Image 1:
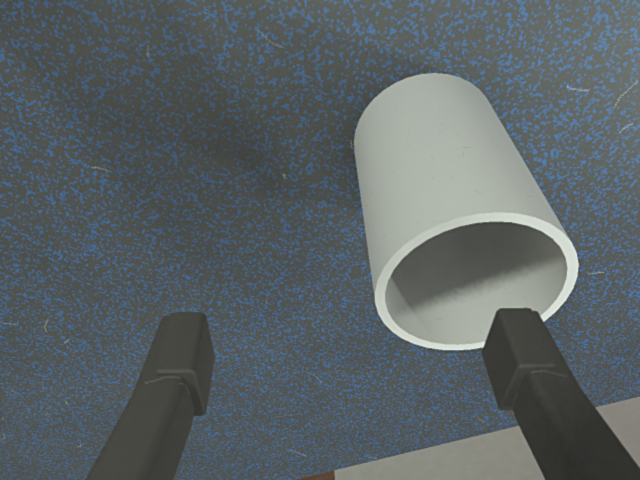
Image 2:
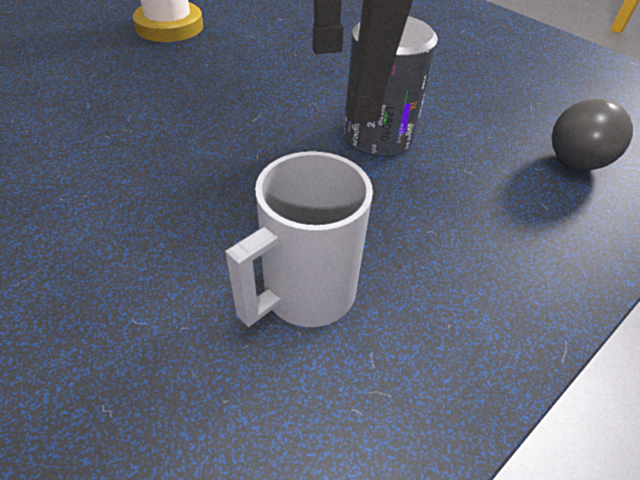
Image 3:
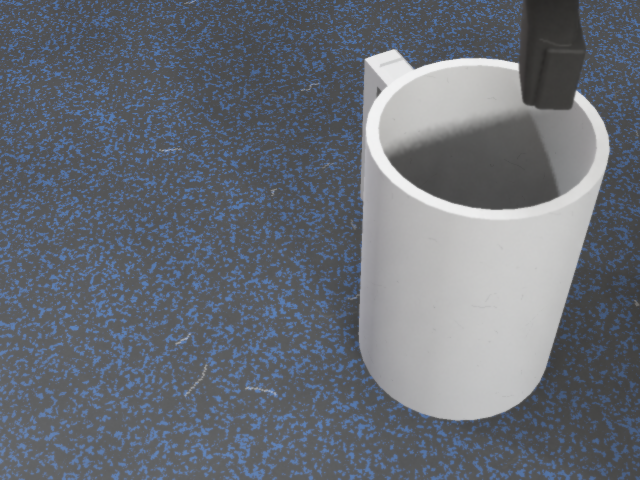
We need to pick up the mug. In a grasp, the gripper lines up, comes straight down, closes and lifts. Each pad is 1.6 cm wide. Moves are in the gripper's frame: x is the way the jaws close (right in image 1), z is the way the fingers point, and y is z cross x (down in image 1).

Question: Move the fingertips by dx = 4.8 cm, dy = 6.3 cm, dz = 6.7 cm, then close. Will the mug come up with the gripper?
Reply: Yes

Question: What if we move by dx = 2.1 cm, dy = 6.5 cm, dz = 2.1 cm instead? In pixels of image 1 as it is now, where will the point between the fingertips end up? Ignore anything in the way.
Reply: [394, 396]

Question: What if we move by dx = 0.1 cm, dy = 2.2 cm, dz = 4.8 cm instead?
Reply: [340, 261]

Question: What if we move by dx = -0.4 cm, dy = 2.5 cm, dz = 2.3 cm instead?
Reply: [330, 323]
